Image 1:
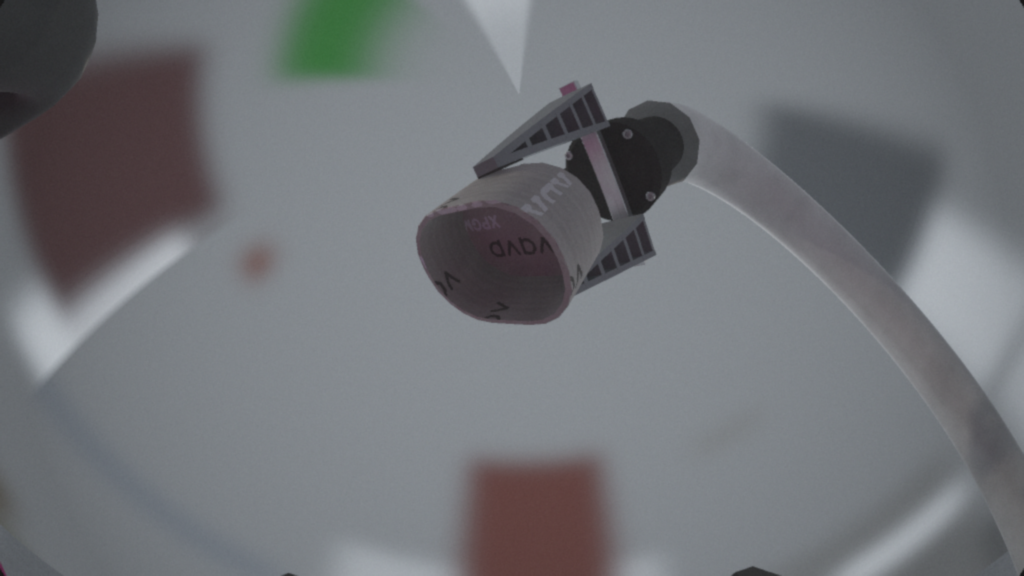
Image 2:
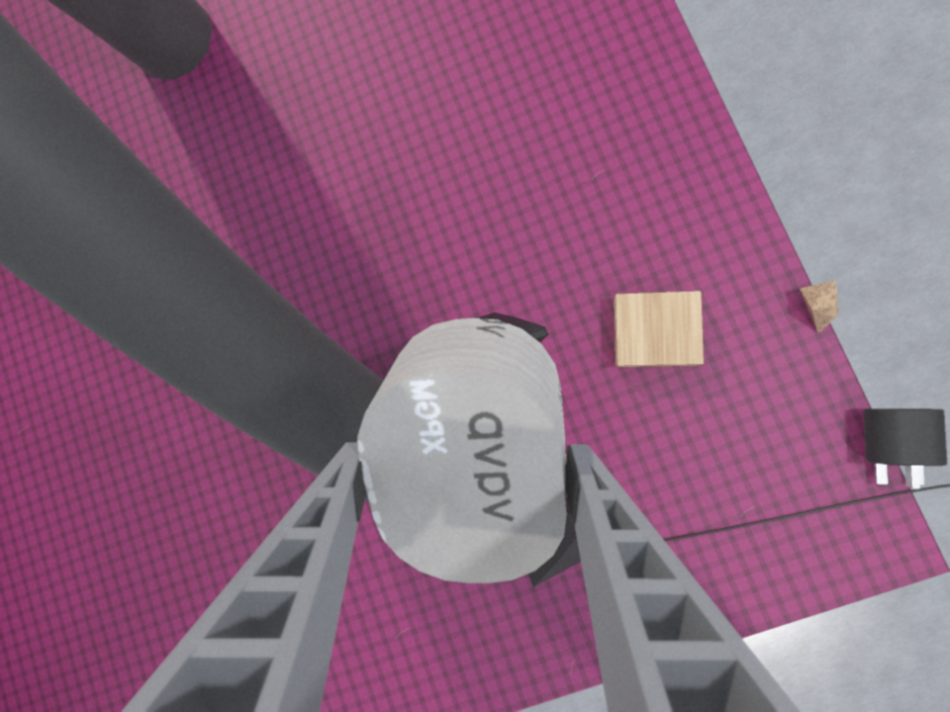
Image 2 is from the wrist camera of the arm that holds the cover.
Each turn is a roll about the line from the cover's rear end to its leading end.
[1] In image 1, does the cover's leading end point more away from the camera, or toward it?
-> Toward
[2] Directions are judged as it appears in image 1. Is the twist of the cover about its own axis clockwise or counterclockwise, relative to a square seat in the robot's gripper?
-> Clockwise
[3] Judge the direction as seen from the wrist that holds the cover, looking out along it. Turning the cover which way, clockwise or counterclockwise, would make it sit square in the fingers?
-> Clockwise
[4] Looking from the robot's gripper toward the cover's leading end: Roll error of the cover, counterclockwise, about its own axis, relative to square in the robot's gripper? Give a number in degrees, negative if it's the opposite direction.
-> 8
